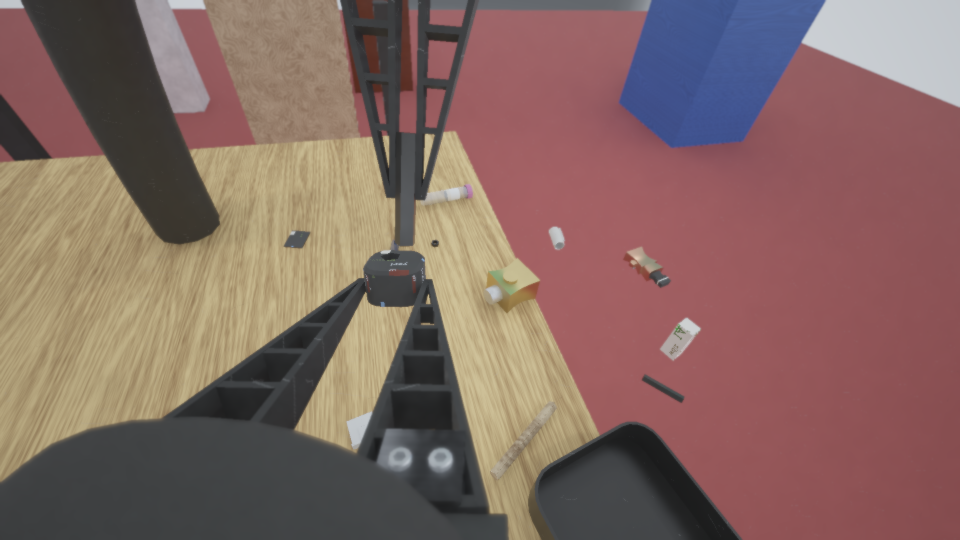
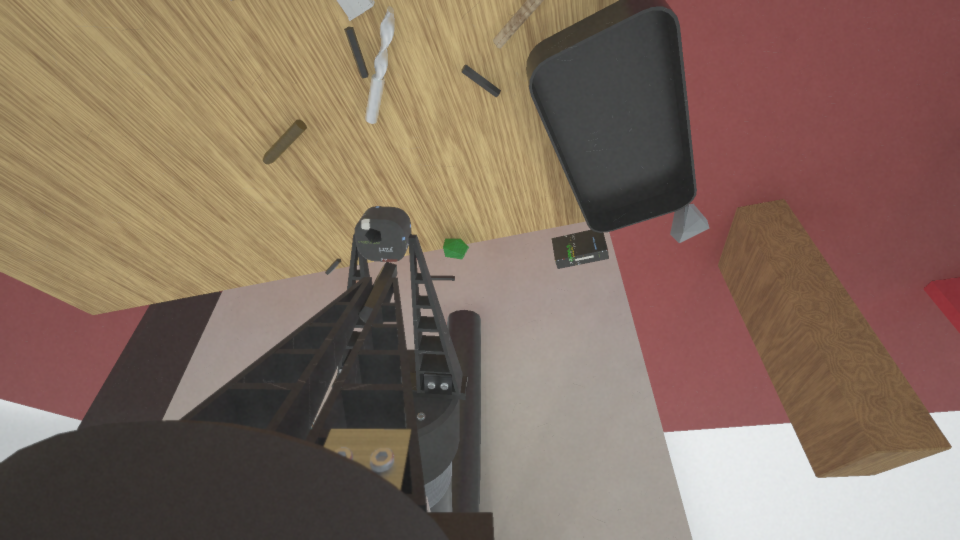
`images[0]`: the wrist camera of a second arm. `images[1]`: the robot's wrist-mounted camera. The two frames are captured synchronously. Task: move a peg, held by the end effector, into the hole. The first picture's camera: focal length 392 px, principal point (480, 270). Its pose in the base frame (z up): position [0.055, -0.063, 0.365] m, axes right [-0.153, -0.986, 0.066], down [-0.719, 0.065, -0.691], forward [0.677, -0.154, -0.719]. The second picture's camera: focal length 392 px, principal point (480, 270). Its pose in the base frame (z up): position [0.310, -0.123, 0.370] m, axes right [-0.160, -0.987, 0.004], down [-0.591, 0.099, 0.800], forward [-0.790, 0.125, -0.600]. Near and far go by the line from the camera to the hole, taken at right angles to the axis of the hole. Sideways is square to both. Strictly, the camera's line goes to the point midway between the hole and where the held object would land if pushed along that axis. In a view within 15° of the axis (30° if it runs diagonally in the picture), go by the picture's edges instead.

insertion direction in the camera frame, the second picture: [0.05, -0.55, 0.84]
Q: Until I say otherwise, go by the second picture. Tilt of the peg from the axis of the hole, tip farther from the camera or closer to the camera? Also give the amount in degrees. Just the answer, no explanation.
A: 9.1 degrees farther
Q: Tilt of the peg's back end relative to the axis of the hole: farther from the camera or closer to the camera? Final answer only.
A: closer
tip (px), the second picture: (389, 269)
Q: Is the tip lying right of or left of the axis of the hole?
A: right
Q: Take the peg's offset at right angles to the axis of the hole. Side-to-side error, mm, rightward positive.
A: 14 mm
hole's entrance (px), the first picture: (390, 256)
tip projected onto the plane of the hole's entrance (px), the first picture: (407, 268)
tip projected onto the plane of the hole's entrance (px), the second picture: (395, 257)
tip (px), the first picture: (405, 244)
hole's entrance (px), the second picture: (373, 235)
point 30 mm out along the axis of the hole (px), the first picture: (383, 187)
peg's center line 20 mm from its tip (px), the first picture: (406, 192)
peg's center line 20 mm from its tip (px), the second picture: (380, 288)
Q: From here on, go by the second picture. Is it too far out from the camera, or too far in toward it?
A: Too far out from the camera, 6 mm.
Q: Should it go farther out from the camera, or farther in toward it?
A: Farther in toward the camera, 6 mm.
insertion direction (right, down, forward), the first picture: [-0.01, 0.90, 0.44]
